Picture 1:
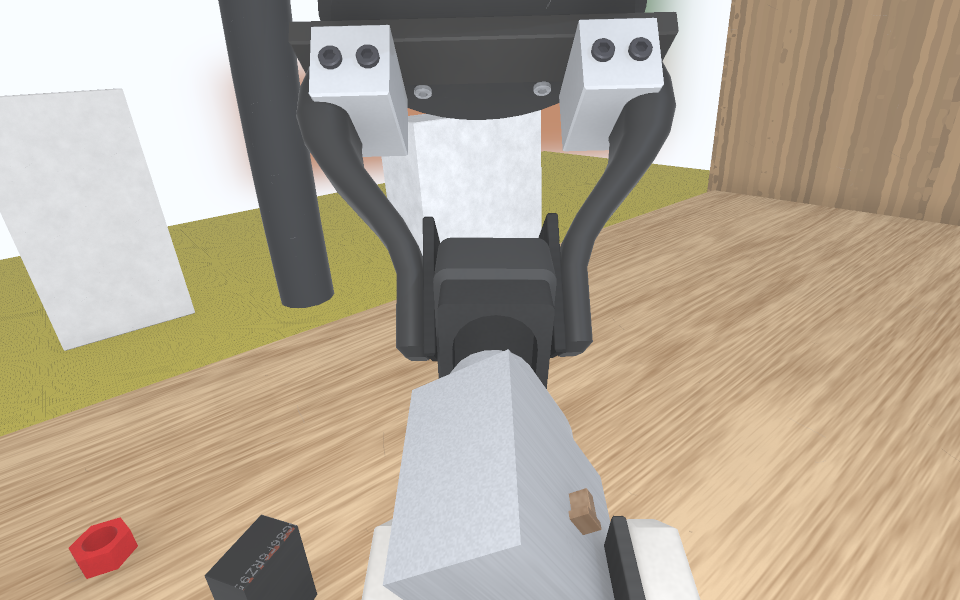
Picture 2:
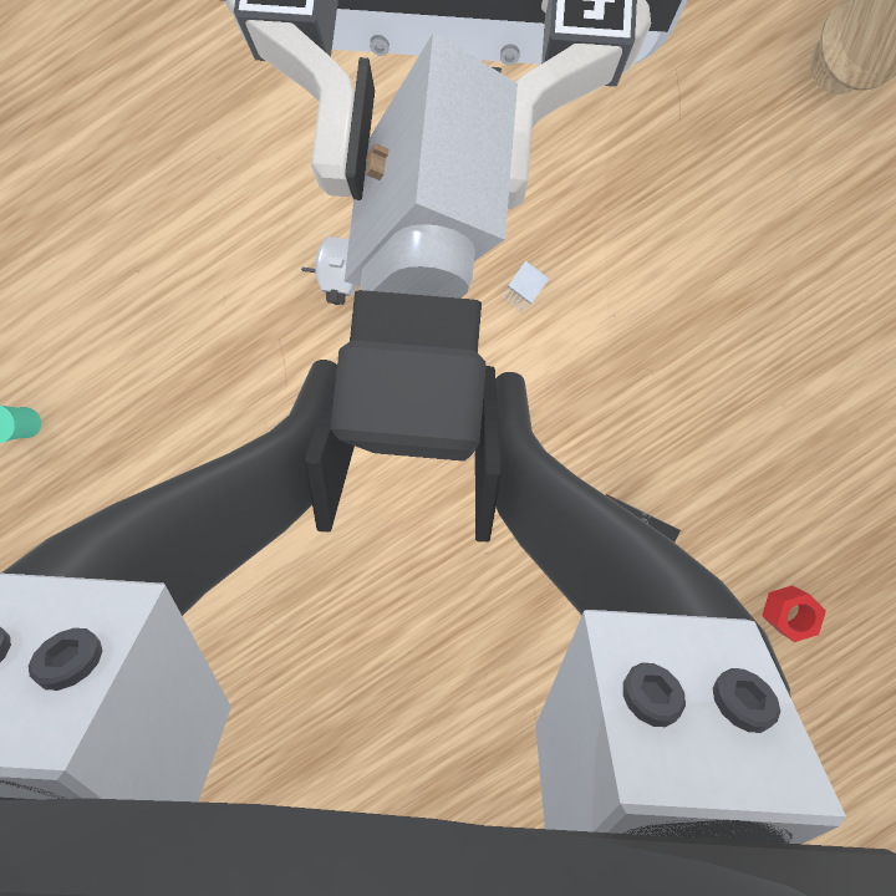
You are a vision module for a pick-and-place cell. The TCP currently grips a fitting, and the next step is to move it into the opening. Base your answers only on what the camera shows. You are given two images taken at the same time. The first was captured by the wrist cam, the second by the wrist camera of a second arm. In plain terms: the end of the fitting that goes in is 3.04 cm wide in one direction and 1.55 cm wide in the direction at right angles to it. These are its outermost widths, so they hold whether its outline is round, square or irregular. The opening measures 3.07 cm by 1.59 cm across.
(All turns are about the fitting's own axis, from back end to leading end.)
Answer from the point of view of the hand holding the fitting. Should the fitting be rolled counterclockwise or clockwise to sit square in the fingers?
clockwise
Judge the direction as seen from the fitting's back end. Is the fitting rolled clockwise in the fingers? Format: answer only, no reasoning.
no
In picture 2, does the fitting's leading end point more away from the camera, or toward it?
toward
